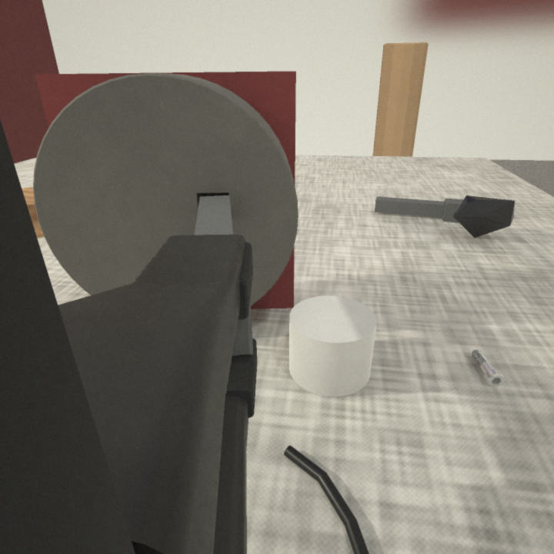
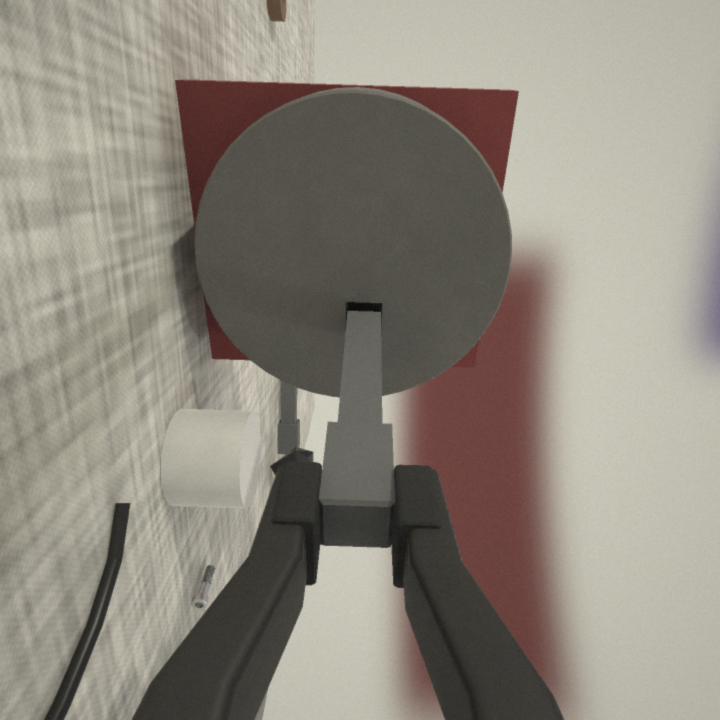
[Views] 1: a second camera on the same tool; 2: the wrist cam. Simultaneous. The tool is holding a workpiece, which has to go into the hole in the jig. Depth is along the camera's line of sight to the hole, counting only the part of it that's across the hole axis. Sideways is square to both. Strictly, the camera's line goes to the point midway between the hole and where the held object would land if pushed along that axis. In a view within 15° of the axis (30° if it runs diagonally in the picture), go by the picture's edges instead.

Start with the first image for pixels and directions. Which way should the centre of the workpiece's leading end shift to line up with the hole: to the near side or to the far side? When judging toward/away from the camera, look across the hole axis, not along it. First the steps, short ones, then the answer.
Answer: The first image: tip at (216, 210), hole at (214, 208)
The second image: tip at (363, 325), hole at (363, 319)
Let g be the gap along the axis, d the offset away from the first image's camera, and s the offset to the right in the first image
s ≈ 1.1 mm
In the first image it looks 0.2 mm out along the axis: 0.32 g + 0.95 d - 0.01 s = 0.2
In the second image it looks 2.5 mm out along the axis: 0.42 g - 0.38 d + 0.82 s = 2.5
Solving: g = 3.1 mm, d = -0.8 mm
=> far side
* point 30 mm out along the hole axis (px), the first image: (205, 230)
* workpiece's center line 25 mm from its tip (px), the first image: (215, 228)
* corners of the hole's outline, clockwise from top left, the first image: (196, 193), (228, 192), (230, 223), (199, 223)
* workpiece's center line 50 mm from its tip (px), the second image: (360, 405)
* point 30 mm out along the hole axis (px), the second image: (362, 354)
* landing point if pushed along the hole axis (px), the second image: (363, 322)
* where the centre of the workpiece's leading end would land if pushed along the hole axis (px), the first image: (216, 208)
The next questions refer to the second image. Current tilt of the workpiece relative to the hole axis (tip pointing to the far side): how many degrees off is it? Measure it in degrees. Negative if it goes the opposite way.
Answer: -6
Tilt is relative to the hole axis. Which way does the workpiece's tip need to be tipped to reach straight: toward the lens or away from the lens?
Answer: Away from the lens, by 6°.
